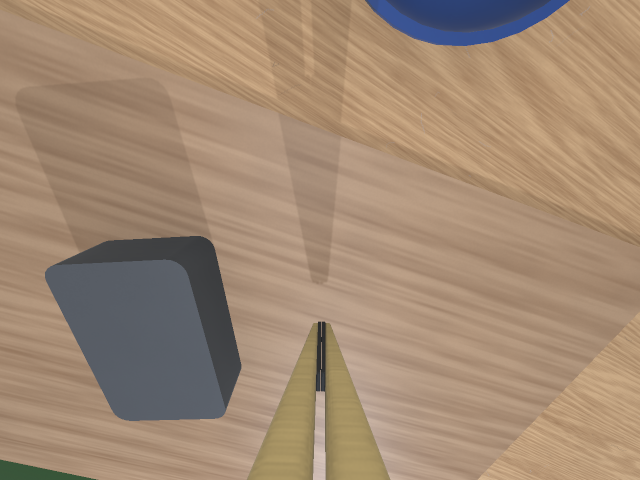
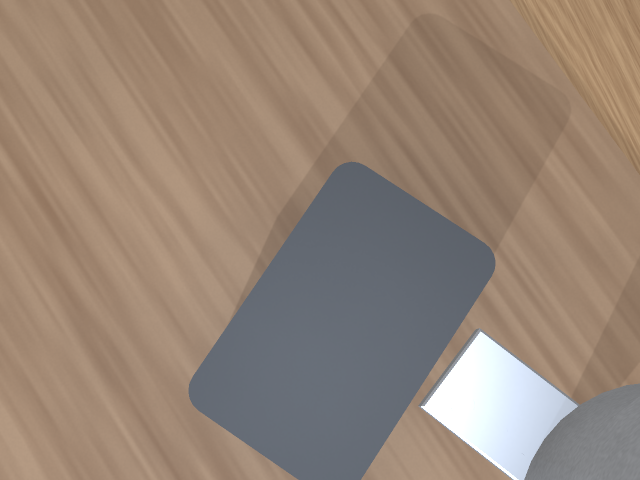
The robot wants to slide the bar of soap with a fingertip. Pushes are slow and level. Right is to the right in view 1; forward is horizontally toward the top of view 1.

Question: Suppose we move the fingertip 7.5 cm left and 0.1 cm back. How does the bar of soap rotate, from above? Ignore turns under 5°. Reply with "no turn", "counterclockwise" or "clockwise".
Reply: no turn
